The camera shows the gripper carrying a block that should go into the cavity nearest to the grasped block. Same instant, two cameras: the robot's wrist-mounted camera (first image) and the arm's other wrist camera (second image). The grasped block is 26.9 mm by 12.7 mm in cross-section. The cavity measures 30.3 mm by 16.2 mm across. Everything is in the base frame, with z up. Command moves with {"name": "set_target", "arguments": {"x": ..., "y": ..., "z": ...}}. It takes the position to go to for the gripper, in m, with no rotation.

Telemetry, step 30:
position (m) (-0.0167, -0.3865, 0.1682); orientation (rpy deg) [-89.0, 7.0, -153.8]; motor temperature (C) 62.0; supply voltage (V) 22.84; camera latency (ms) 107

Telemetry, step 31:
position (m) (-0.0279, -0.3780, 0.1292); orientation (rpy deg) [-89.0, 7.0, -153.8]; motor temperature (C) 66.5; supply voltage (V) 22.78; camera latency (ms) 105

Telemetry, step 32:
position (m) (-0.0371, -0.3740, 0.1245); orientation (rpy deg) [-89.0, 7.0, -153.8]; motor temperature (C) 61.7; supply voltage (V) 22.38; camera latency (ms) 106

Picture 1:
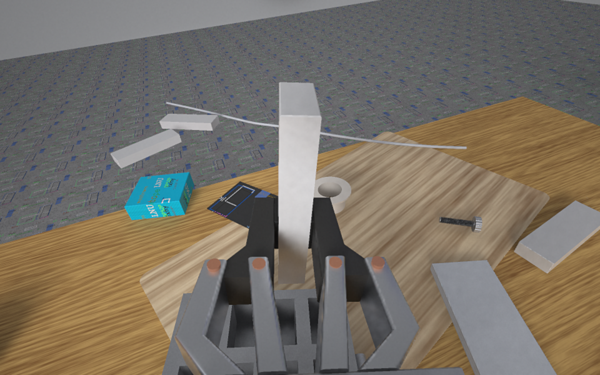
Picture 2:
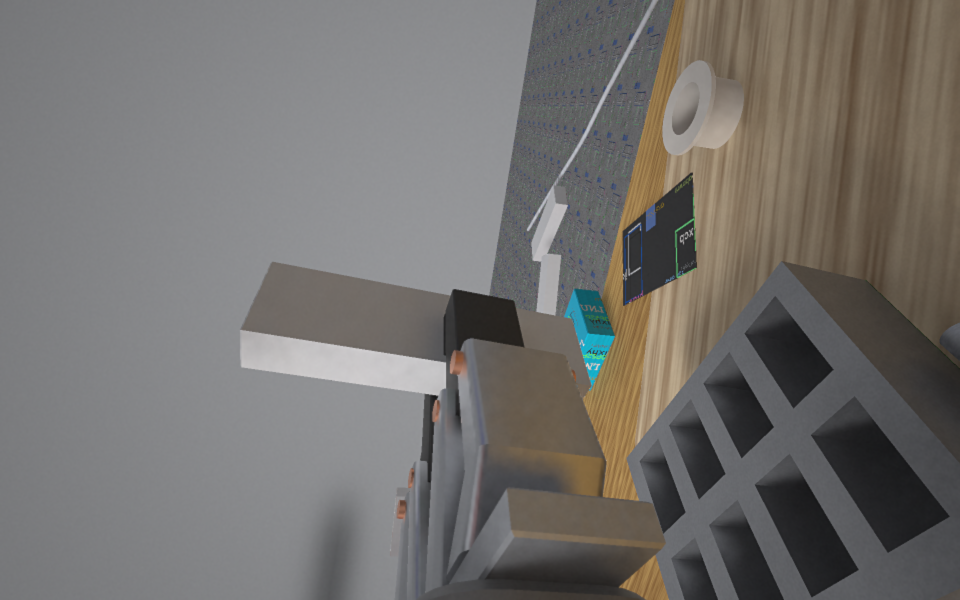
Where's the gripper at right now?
(-0.0371, -0.3740, 0.1245)
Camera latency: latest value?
106 ms
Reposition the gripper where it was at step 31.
{"name": "set_target", "arguments": {"x": -0.0279, "y": -0.3780, "z": 0.1292}}
